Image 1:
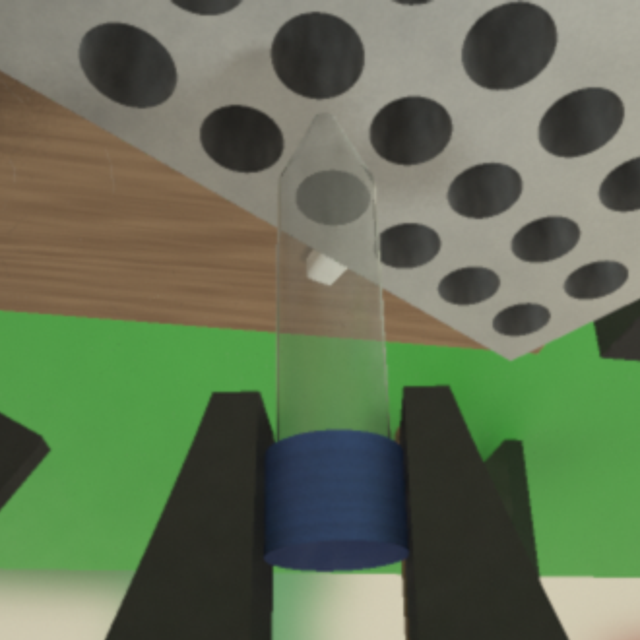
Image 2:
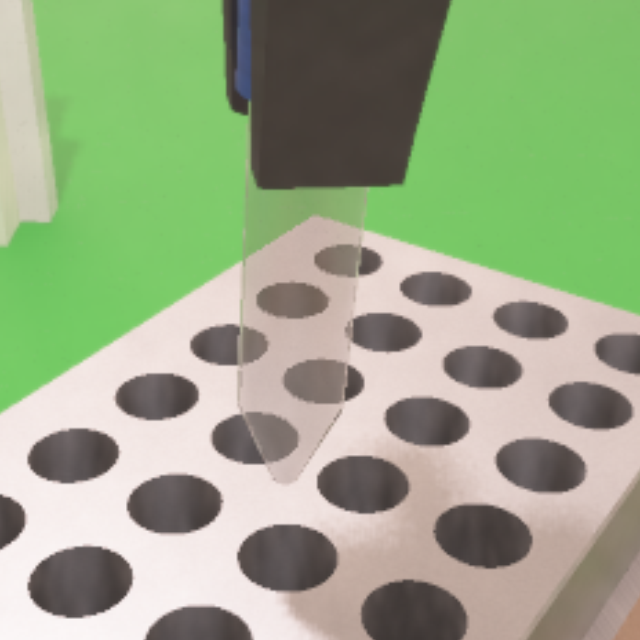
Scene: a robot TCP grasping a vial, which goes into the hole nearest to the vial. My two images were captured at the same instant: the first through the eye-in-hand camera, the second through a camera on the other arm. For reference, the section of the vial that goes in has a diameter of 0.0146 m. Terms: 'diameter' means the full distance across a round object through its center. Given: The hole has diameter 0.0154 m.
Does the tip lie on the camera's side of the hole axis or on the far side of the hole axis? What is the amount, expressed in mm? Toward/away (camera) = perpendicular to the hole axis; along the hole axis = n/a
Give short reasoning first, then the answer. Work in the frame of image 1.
Image 1: tip at [324, 122], hole at [318, 58]
Image 2: tip at [284, 476], hole at [287, 556]
Let g be the gap along the axis, d the offset away from image 1's camera, and s the offset to the right in image 1
s ≈ 0.9 mm
In image 1 it looks 8.5 mm out along the axis: 0.6 g + 0.8 d = 8.5
In image 2 it looks -0.8 mm across the axis (right is positive): 0.99 d - 0.11 s = -0.8
Solving: g = 15.1 mm, d = -0.7 mm
So: Camera's side, 0.7 mm
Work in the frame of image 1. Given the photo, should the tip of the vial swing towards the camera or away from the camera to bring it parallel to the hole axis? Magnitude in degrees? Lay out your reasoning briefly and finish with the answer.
Tip at [324, 122]
50 mm back along its center line: [333, 418]
If it were straight, that would be at [327, 410]
The difference has a component of 8.2 px away from the camera
At about 3.52 px/mm, that's 8.2 / 3.52 = 2.3 mm
Its tail end leans asin(2.3 / 50) = 3° that way, so its tip points towards the camera
So: Away, 3°
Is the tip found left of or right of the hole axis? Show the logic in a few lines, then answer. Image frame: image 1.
Tip at [324, 122], hole at [318, 58]
Gap along the axis ≈ 15.0 mm
Pushed straight in, it lands at [323, 54]
Its miss has a component of 5.8 px right
Scale that way ≈ 6.14 px/mm
Offset = 5.8 / 6.14 = 0.9 mm
So: Right
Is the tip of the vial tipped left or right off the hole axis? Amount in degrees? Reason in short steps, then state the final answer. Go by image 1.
Tip at [324, 122]
50 mm back along its center line: [333, 418]
If it were straight, that would be at [327, 410]
The difference has a component of 5.8 px right
At about 7.8 px/mm, that's 5.8 / 7.8 = 0.7 mm
Its tail end leans asin(0.7 / 50) = 1° that way, so its tip points left
So: Left, 1°
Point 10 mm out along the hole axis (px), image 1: [318, 102]
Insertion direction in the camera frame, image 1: [-0.03, -0.92, 0.38]
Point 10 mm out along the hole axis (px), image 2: [289, 507]
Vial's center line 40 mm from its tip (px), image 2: [304, 216]
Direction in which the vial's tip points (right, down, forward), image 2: [-0.06, 0.78, 0.62]
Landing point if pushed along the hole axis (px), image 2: [283, 553]
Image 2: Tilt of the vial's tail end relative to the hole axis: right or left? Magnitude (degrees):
Right, 3°
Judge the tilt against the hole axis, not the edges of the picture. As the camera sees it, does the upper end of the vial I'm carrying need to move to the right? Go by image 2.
No
